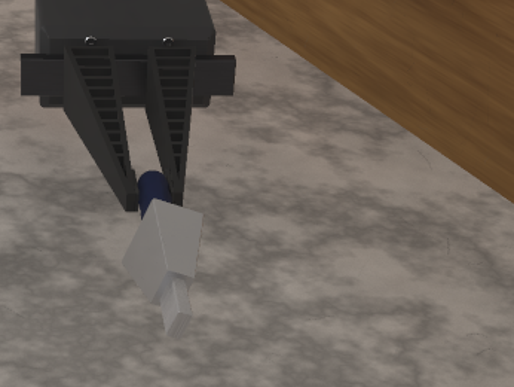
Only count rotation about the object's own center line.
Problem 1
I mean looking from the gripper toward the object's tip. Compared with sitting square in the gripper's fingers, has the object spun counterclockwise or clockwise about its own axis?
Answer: Counterclockwise
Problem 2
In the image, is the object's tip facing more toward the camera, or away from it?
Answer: Toward
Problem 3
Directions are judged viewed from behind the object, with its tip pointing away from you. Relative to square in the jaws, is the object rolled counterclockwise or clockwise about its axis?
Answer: Counterclockwise
